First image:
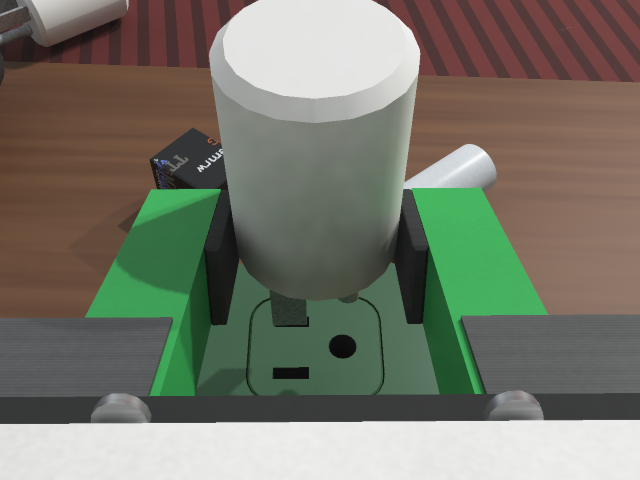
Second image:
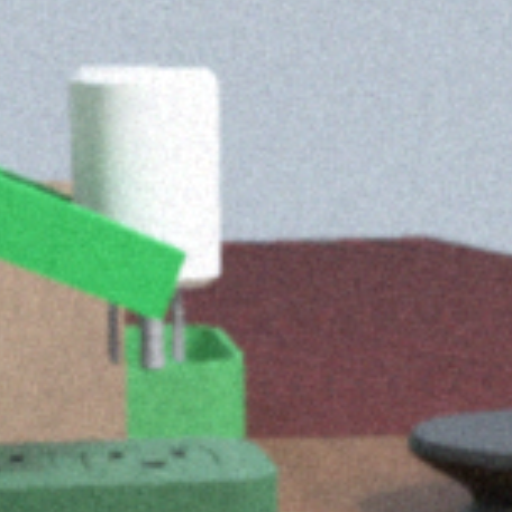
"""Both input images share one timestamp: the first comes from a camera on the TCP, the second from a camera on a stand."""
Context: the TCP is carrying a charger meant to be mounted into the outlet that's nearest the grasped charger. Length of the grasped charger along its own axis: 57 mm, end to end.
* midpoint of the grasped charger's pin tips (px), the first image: (317,294)
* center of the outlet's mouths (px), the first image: (315,346)
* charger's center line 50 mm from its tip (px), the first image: (315,85)
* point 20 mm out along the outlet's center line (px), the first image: (314,292)
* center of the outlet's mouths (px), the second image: (149,459)
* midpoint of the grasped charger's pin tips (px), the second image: (148,365)
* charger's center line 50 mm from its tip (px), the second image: (143,109)
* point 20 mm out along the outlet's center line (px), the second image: (147,360)
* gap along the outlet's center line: 19.1 mm
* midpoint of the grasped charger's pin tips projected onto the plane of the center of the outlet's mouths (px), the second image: (150,459)
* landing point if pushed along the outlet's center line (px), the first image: (317,346)
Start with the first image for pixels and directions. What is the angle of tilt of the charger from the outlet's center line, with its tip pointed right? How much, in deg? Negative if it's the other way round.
0
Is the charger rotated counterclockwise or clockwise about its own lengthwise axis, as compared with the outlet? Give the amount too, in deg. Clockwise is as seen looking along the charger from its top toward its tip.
0°
